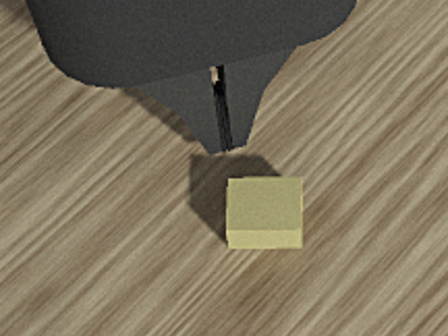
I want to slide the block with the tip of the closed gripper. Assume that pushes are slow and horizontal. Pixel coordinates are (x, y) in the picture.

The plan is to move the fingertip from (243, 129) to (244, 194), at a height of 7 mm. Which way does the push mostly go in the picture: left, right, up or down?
down

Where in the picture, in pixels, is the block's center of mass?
(265, 213)

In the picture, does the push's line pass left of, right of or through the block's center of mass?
Left of it

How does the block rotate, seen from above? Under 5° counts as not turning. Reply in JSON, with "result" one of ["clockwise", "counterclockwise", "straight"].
{"result": "counterclockwise"}
